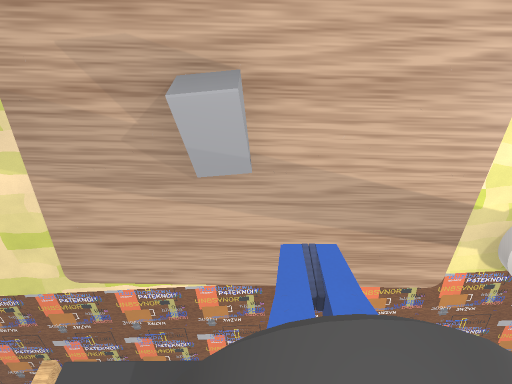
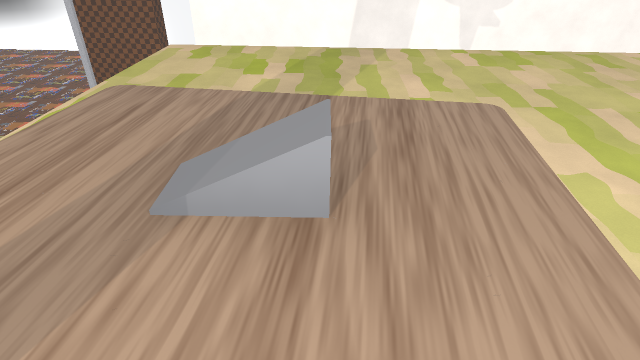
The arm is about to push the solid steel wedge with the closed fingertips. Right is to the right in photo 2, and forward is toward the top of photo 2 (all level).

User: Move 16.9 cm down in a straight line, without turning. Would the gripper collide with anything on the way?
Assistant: No
